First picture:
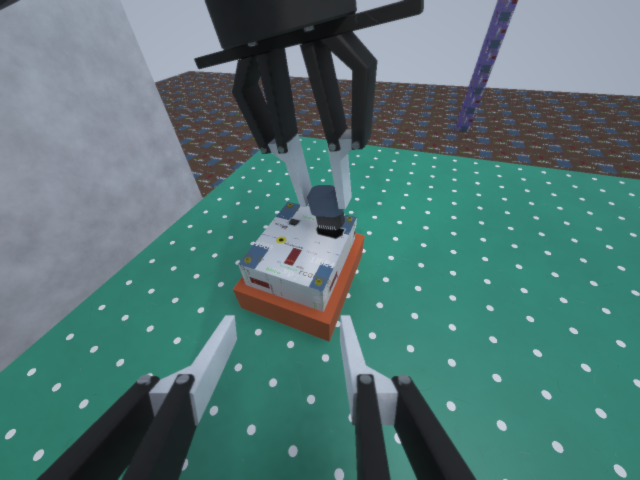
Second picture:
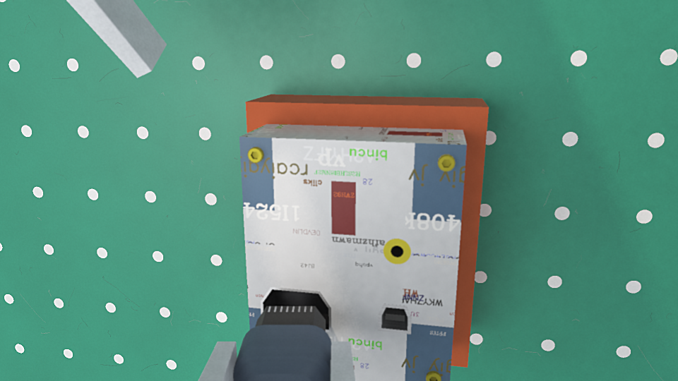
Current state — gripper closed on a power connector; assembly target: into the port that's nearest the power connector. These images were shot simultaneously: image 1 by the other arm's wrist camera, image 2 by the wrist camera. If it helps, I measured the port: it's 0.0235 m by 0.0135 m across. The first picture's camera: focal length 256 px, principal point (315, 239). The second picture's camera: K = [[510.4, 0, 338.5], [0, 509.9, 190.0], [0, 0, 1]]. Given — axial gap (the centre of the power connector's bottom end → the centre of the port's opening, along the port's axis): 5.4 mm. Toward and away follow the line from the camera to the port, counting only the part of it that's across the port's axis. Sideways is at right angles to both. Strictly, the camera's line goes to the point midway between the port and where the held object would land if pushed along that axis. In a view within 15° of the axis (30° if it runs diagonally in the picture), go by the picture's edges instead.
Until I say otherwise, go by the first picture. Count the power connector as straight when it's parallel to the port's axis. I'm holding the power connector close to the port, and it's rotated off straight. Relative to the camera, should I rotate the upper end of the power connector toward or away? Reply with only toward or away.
toward
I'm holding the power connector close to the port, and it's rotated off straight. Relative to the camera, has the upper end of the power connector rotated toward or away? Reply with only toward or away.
away
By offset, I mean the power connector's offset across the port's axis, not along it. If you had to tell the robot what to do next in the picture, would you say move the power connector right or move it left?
I'd say move it left.
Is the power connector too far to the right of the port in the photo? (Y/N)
Y
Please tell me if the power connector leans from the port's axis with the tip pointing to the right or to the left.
right
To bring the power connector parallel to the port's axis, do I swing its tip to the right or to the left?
left
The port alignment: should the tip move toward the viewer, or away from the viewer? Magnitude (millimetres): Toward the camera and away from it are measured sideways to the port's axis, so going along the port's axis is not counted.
2 mm toward
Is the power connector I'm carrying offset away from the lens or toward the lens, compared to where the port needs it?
It's offset away from the lens.
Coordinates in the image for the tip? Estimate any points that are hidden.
(330, 224)
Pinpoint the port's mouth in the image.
(329, 231)
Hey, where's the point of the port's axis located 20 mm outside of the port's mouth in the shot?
(329, 212)
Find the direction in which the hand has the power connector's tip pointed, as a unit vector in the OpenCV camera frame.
[0.21, 0.75, 0.63]
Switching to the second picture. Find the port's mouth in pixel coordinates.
(295, 309)
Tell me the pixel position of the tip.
(291, 322)
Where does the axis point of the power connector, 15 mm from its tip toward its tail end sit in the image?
(287, 348)
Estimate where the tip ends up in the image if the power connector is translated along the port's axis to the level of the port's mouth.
(295, 314)
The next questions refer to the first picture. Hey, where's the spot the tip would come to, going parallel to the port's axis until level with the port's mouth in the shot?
(330, 229)
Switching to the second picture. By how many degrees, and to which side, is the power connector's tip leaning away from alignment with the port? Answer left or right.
10 degrees, left
